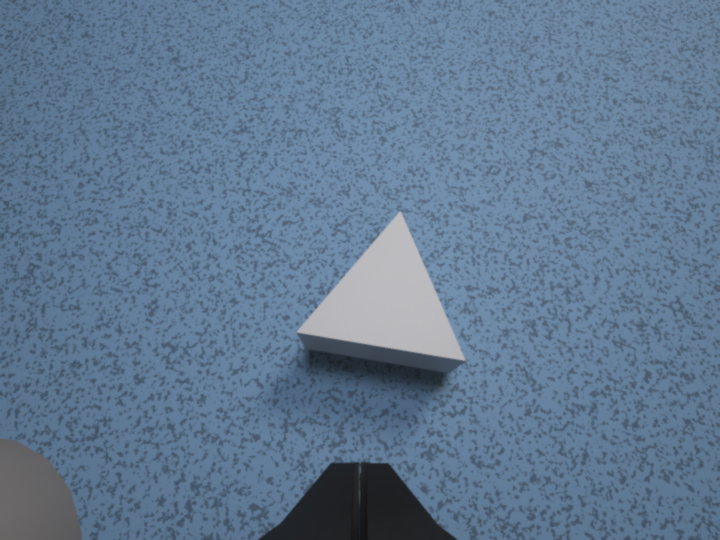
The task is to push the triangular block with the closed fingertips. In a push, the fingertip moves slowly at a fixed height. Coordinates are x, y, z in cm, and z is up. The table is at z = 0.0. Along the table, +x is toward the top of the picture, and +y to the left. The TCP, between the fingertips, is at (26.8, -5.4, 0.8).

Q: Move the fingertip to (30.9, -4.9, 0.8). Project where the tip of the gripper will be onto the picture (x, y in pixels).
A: (340, 310)

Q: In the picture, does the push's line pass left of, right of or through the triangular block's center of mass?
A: Left of it

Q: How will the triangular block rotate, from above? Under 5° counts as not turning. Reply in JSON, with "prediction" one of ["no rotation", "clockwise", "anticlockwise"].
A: {"prediction": "clockwise"}

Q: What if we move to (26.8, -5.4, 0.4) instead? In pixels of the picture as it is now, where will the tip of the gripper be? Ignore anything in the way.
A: (359, 473)
